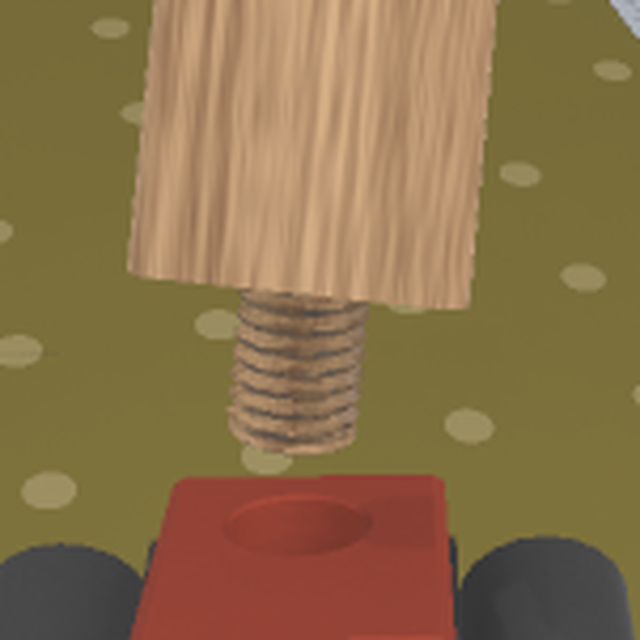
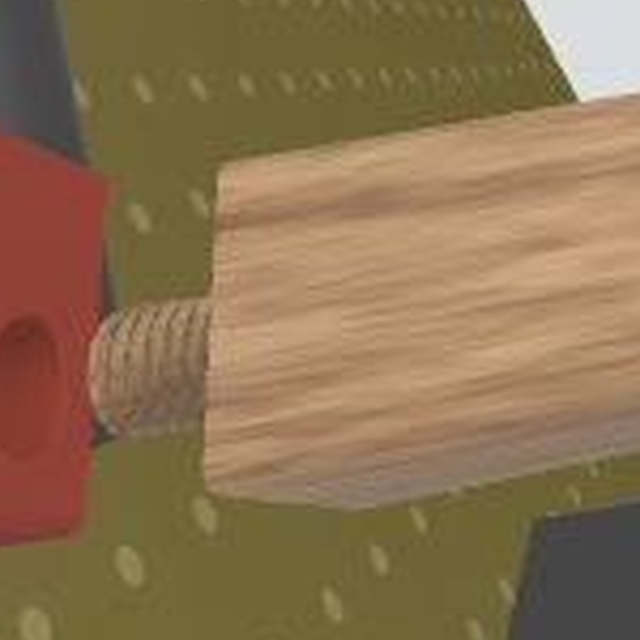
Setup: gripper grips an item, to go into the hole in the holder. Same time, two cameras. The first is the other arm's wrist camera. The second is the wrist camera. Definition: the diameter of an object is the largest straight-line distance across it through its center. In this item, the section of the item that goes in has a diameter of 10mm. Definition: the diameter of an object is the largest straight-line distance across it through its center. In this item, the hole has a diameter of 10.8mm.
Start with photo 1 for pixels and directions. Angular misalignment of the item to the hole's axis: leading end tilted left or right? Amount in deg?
Left, 6.5 degrees
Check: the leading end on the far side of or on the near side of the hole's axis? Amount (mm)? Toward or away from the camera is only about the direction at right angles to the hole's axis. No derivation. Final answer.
Far side, 0.1 mm
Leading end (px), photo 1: (291,431)
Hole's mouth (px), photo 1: (297,524)
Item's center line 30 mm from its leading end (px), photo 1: (329,40)
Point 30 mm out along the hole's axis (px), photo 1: (287,141)
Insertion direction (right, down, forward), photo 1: [0.00, 0.96, 0.28]
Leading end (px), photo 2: (123,373)
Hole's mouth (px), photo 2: (29,387)
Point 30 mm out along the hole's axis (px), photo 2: (400,326)
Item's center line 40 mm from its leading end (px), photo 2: (604,282)
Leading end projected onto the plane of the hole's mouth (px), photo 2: (30,388)
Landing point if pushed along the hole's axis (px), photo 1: (294,523)
